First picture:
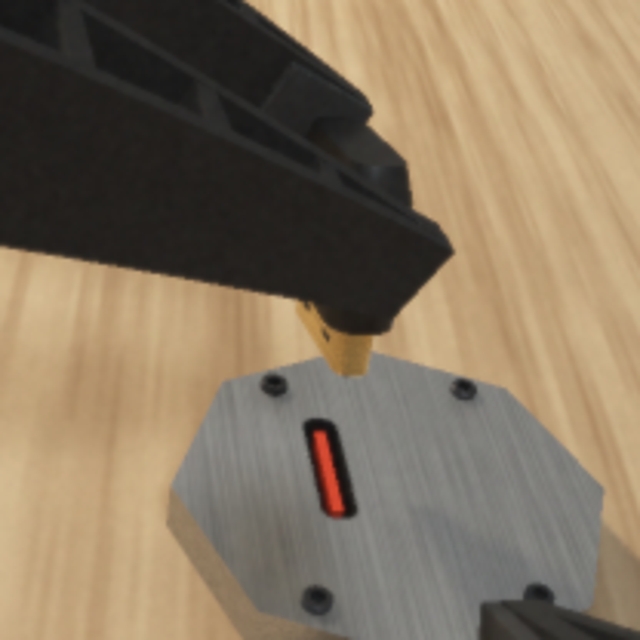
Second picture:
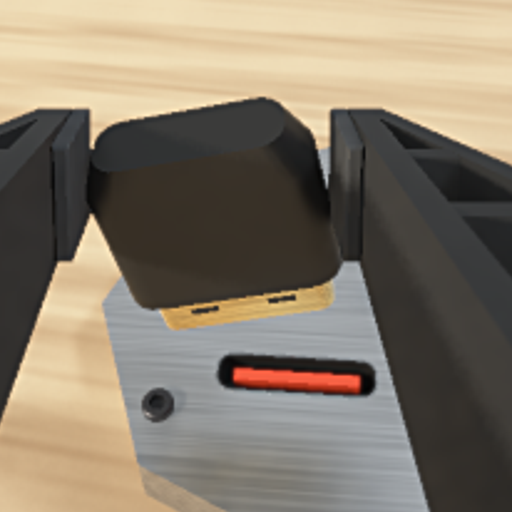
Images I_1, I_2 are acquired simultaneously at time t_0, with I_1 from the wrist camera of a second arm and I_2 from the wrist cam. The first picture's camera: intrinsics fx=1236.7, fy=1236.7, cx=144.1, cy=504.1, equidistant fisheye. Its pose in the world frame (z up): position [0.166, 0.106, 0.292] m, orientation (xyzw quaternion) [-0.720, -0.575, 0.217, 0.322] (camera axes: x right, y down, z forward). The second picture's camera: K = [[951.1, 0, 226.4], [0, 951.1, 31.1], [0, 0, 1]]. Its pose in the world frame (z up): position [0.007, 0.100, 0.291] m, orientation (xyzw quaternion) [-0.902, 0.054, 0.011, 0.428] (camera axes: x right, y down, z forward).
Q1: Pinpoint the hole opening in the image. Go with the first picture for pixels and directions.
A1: (329, 466)

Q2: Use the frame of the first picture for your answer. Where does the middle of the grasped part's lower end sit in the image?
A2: (330, 340)

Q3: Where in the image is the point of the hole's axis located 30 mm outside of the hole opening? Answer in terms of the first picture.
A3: (357, 334)

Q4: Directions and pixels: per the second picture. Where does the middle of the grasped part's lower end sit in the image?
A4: (249, 303)

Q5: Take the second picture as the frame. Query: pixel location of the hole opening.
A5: (296, 374)

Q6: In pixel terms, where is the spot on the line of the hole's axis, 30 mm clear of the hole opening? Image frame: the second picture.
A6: (292, 266)

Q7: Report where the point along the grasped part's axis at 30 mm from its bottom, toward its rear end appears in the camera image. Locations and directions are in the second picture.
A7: (199, 168)

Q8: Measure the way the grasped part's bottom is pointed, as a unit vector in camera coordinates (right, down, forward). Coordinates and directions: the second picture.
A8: [0.24, 0.77, 0.59]

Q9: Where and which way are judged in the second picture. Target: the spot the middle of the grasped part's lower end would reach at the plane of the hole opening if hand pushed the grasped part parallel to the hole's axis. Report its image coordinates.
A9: (256, 386)

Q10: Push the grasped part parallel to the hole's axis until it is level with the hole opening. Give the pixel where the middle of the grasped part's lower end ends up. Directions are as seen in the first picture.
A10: (310, 442)

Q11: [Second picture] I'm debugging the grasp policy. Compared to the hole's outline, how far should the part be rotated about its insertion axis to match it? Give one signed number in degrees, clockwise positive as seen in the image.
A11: 6.1°

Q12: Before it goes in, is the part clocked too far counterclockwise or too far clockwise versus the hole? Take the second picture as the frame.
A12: counterclockwise

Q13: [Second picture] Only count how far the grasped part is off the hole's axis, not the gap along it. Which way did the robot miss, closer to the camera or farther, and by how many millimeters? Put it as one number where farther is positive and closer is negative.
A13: -2 mm

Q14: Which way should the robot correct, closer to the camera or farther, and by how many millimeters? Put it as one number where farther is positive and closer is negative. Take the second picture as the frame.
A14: +2 mm

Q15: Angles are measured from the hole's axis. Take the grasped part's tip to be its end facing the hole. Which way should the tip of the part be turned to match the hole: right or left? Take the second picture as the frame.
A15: Left

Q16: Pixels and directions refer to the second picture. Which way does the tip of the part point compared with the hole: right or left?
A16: Right

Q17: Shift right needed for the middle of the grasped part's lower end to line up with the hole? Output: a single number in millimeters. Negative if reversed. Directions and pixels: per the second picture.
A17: 7

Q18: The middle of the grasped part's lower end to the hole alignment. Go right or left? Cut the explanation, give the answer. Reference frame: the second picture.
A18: right
